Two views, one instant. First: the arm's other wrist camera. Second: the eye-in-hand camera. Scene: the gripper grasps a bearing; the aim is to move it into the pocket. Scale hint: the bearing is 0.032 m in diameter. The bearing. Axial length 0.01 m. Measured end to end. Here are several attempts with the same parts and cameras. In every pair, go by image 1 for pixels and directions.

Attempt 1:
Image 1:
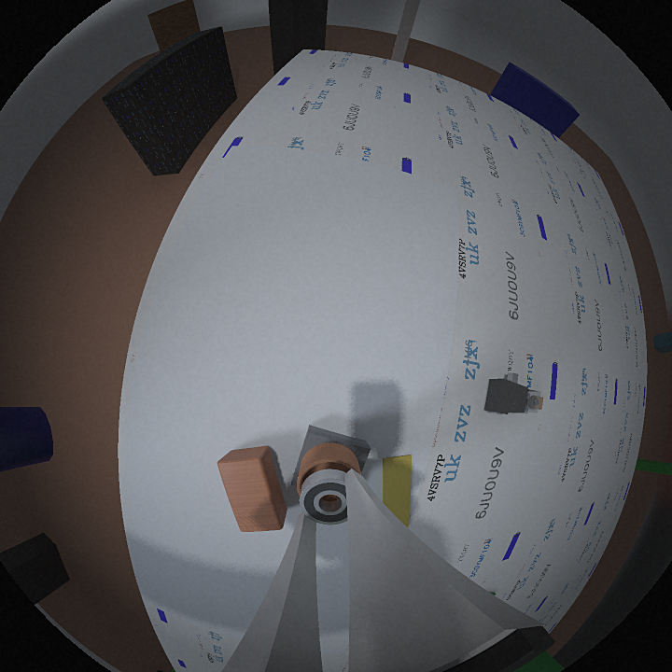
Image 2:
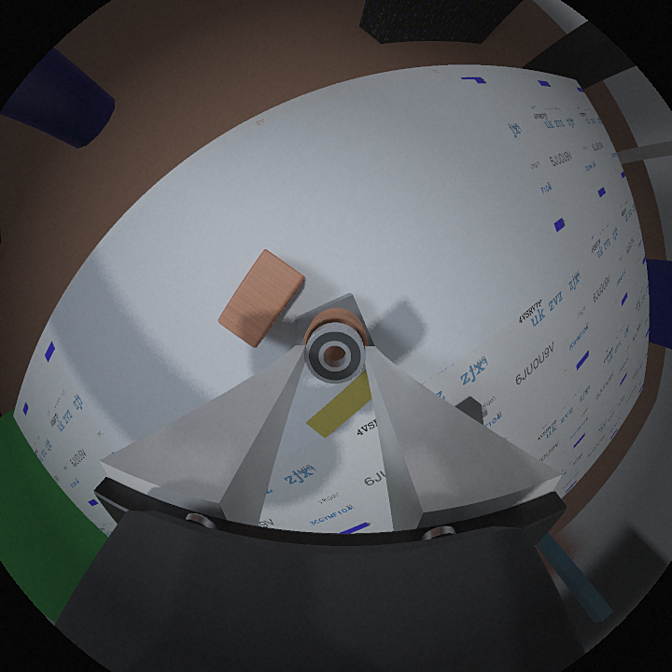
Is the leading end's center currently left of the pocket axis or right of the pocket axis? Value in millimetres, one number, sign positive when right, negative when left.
0.0
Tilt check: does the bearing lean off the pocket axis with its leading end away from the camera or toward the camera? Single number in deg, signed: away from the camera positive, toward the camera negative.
0
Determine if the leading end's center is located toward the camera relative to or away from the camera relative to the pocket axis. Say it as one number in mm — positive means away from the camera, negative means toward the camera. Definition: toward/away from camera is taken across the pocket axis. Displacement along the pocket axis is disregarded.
0.0

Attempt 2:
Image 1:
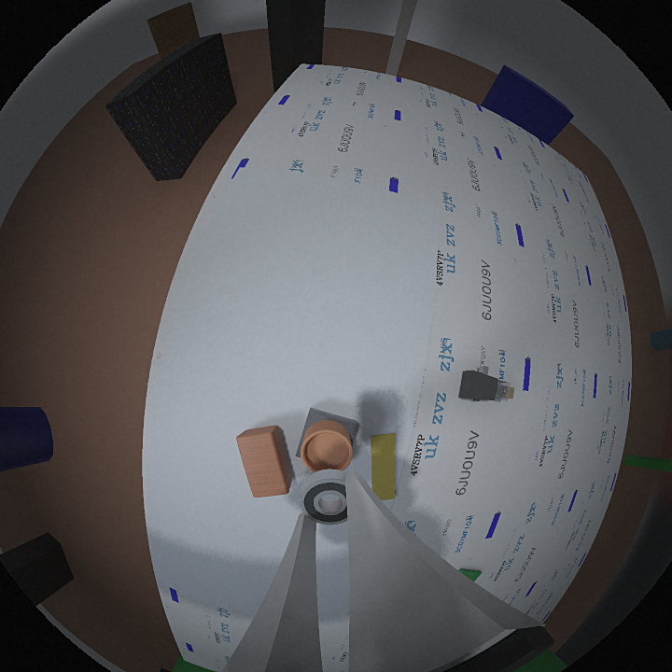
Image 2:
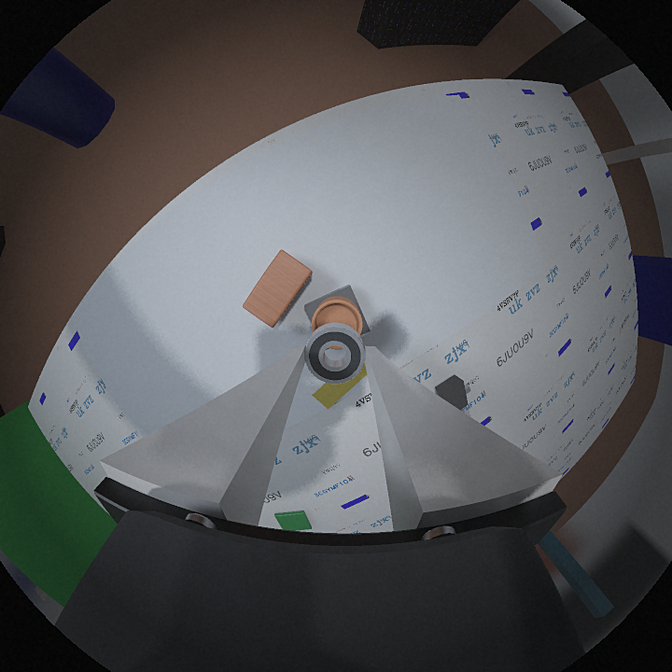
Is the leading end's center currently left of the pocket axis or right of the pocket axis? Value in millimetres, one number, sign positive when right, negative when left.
2.1
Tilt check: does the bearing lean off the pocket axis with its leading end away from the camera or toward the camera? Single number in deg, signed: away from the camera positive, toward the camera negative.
0
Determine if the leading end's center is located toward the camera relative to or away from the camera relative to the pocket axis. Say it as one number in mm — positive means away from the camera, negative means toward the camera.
2.0

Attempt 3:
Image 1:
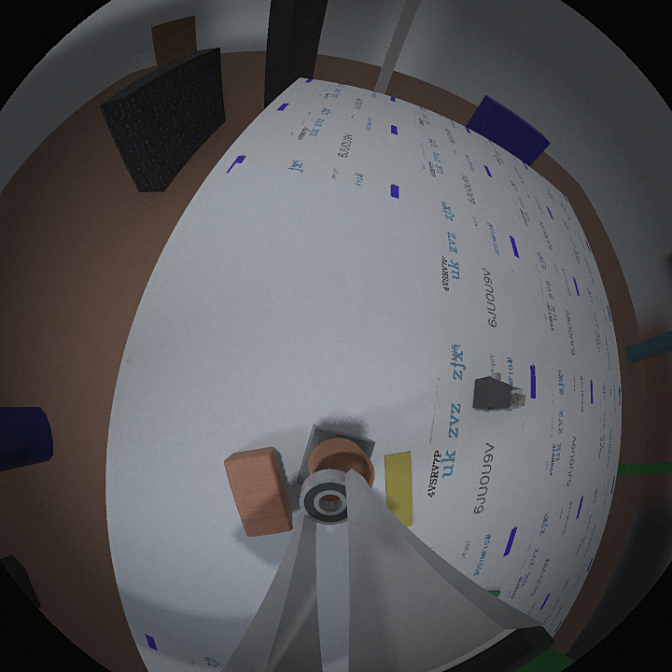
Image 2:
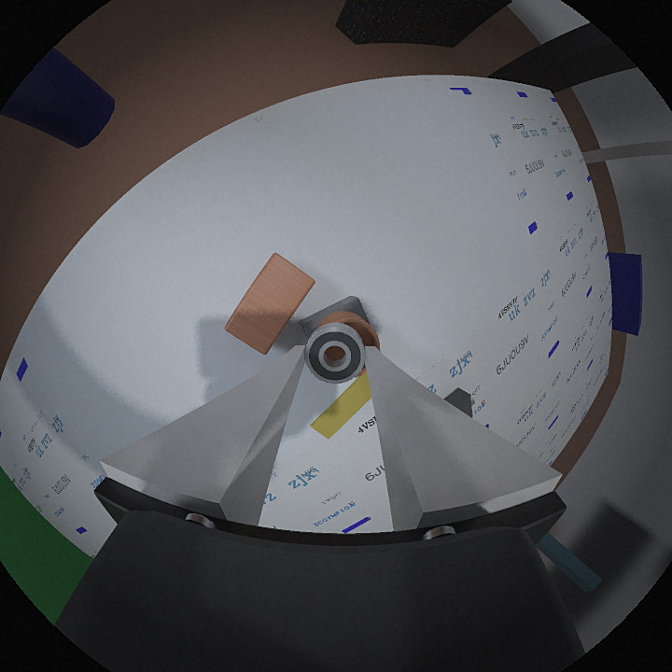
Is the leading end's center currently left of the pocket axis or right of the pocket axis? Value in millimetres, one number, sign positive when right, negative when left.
-9.7
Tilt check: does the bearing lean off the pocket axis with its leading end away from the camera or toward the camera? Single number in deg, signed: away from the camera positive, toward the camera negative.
-5
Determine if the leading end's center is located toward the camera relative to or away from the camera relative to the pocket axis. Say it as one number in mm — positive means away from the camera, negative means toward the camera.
2.8

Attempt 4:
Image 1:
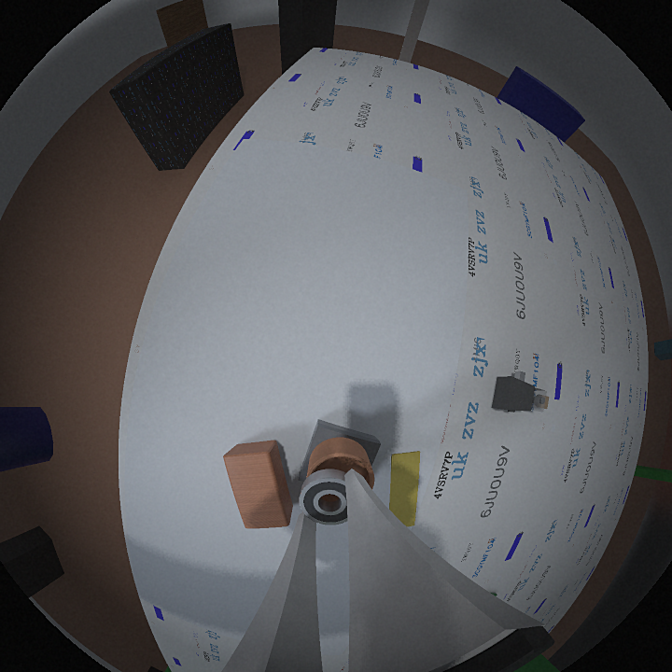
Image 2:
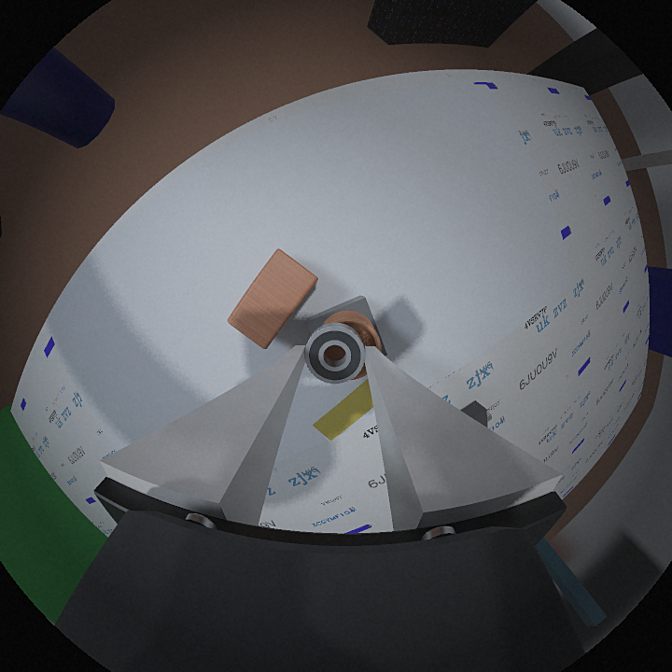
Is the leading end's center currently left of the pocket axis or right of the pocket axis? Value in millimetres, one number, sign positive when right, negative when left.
-6.0
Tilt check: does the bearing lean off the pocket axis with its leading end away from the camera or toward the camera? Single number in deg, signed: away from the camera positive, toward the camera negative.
2
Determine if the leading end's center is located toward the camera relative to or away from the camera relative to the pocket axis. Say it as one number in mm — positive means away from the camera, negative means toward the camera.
4.6

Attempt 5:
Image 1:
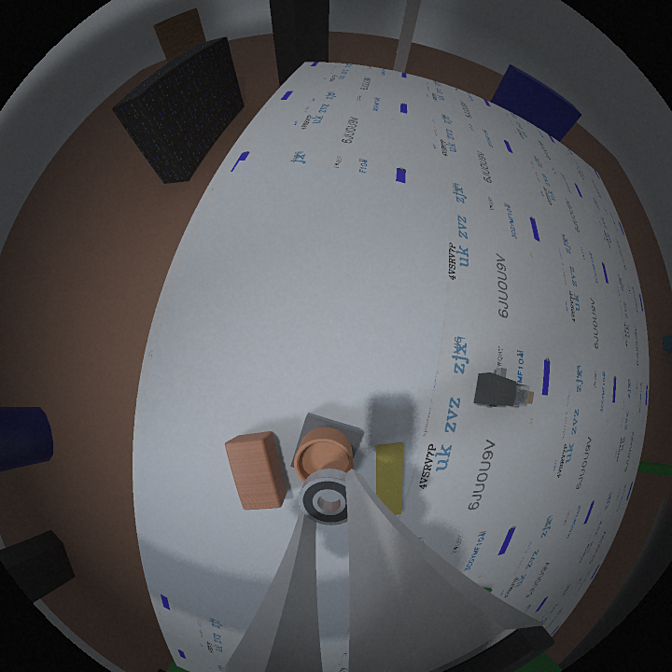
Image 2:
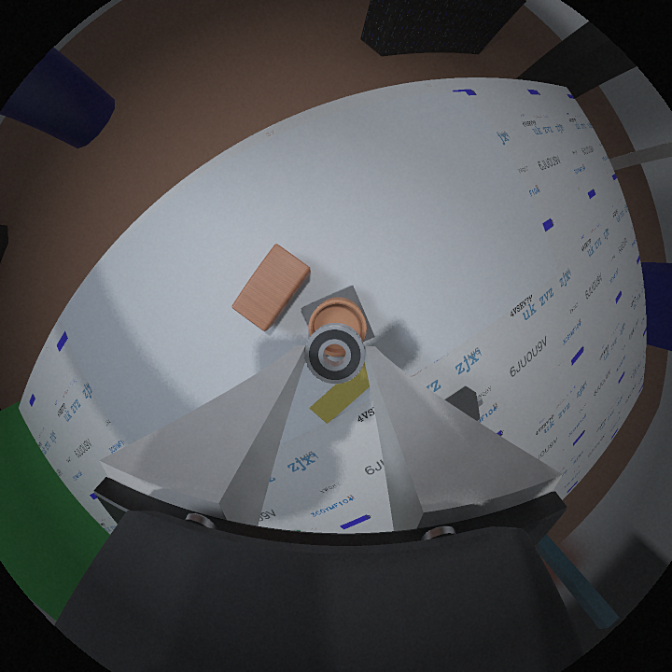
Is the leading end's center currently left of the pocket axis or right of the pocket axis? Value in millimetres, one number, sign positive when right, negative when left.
5.7
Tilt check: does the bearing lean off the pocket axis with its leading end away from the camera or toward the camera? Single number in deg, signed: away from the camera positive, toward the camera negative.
1
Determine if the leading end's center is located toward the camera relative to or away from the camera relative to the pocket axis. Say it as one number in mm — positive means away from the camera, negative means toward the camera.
4.6

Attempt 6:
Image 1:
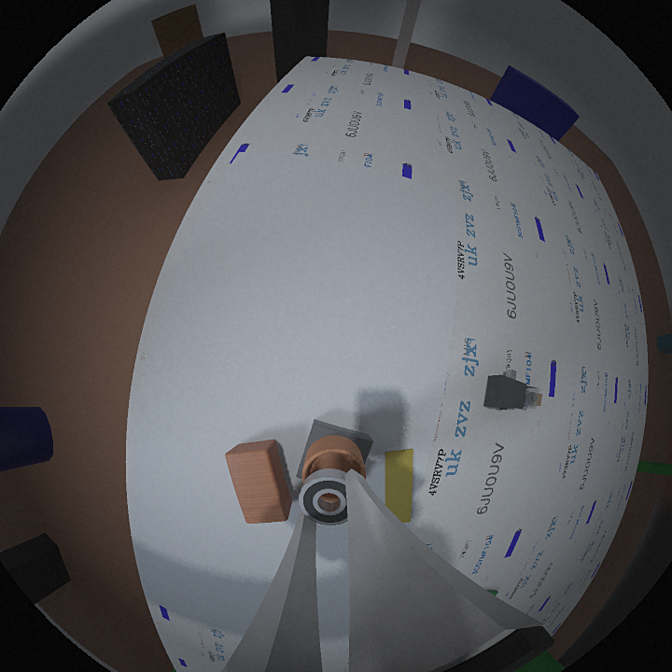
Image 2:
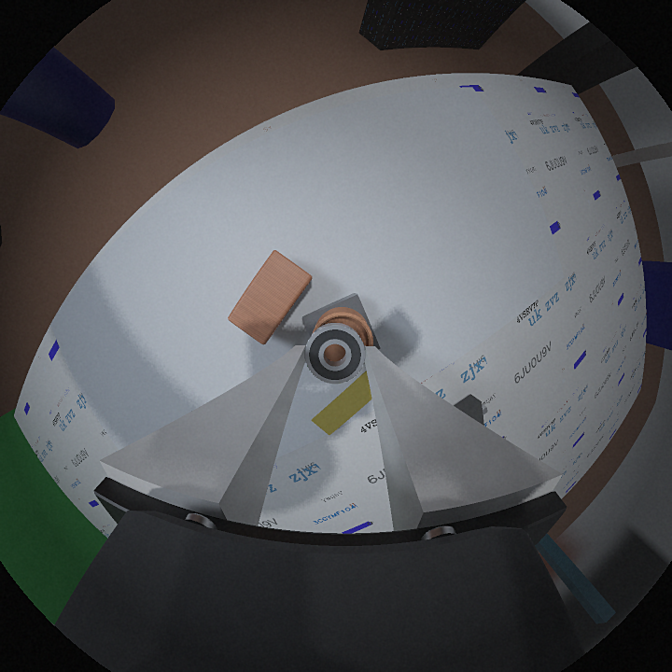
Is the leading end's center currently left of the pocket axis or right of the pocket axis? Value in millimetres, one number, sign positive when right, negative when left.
-2.2
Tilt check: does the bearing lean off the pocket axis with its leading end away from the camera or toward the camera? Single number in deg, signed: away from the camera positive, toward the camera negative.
4
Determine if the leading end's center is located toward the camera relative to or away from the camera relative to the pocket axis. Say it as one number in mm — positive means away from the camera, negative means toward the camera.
3.5
